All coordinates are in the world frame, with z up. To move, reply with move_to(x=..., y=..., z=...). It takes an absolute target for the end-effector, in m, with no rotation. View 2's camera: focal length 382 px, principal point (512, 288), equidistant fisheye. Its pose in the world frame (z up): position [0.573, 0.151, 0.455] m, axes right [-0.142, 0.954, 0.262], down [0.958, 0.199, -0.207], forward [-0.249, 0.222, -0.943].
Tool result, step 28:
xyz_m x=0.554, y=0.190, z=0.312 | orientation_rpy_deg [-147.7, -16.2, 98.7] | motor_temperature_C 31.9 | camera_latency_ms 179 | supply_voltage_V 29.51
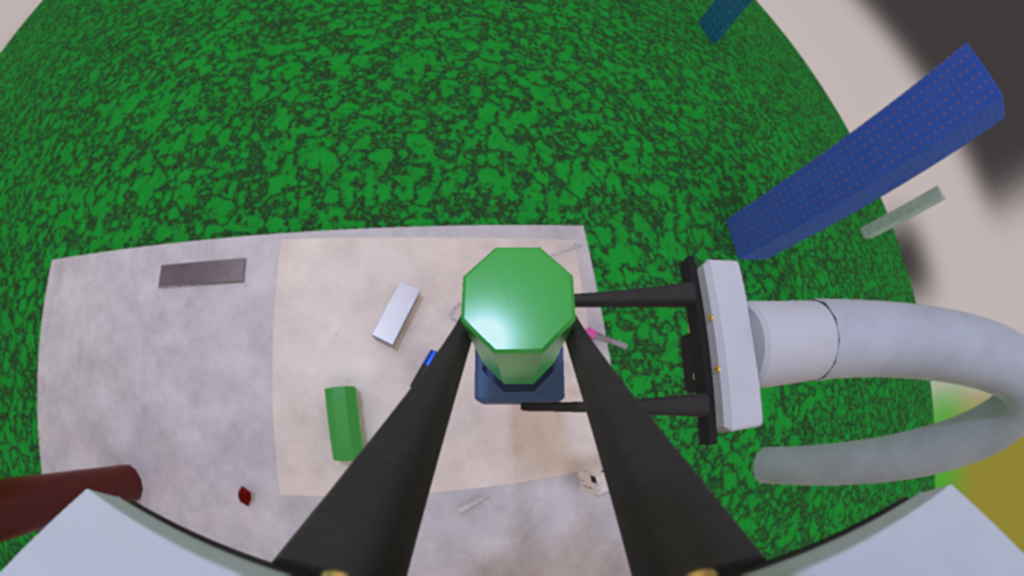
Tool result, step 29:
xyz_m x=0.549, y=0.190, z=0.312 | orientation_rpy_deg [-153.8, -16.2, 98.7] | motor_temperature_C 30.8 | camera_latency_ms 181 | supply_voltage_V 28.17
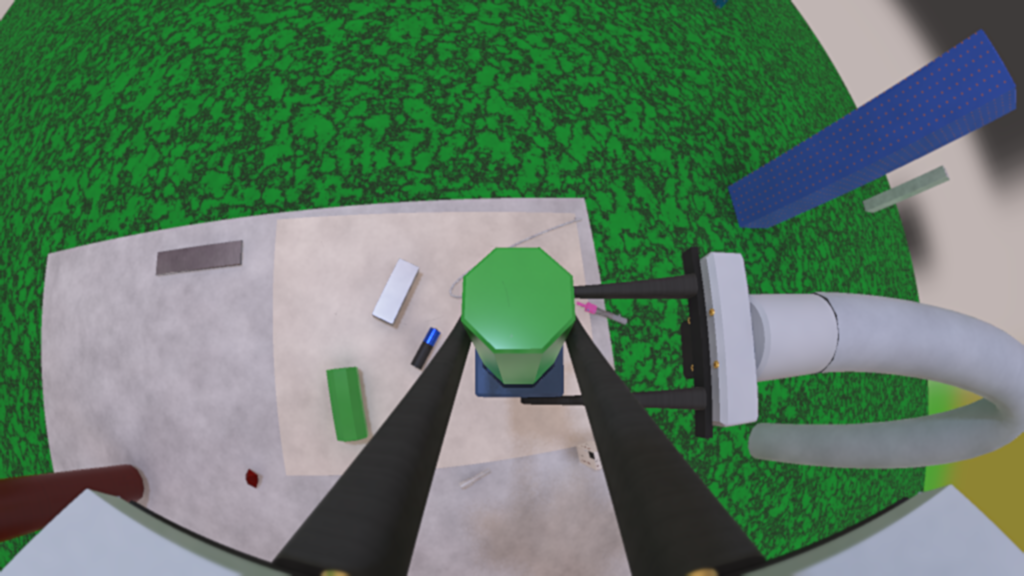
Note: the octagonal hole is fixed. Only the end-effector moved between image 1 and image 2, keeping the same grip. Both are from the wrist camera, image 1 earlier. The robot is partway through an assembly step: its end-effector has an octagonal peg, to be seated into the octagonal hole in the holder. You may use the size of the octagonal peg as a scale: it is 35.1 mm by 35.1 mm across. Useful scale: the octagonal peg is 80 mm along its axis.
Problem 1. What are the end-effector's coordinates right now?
x=0.549, y=0.190, z=0.312
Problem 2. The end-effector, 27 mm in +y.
move_to(x=0.549, y=0.217, z=0.312)
